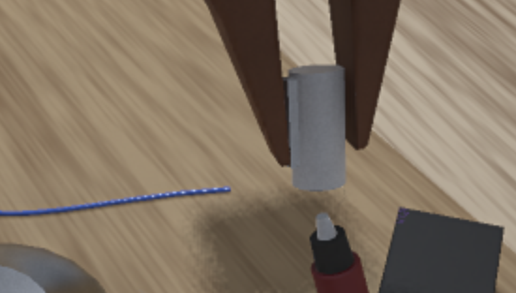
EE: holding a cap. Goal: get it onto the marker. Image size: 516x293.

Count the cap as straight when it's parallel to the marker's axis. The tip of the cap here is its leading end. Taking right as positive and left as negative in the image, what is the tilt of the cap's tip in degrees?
-13.2°
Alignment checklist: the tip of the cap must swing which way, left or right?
right
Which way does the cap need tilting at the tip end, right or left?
Right
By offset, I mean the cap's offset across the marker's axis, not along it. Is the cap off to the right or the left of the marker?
It's off to the right.
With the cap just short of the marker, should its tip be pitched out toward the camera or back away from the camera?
Back away from the camera
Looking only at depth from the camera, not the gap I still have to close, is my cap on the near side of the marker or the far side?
It's on the far side.
